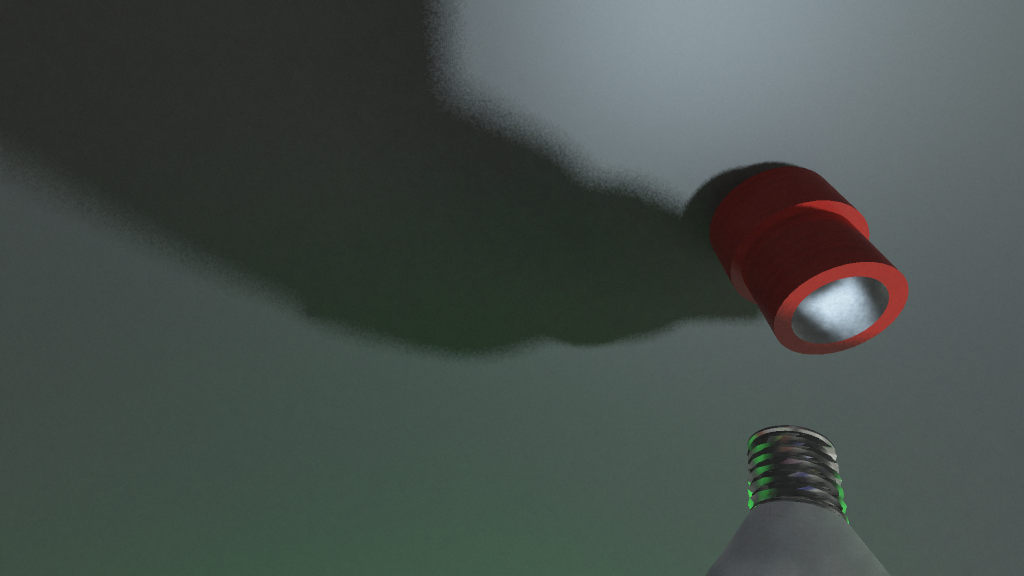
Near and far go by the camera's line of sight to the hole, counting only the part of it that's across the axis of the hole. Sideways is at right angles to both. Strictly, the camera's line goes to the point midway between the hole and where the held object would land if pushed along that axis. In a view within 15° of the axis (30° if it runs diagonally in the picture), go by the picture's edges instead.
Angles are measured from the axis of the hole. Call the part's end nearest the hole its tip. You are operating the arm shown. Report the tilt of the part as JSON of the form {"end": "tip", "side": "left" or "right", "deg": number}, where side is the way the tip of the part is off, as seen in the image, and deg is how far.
{"end": "tip", "side": "right", "deg": 16}

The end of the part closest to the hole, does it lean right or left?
It leans right.

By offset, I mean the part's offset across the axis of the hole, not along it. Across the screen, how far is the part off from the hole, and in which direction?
17.5 mm to the left

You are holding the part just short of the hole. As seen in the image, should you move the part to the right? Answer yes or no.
Yes

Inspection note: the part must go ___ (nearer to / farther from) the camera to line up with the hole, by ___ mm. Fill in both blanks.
Nearer to, 15.3 mm

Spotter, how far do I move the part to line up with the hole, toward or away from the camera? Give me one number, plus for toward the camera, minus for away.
+15.3 mm
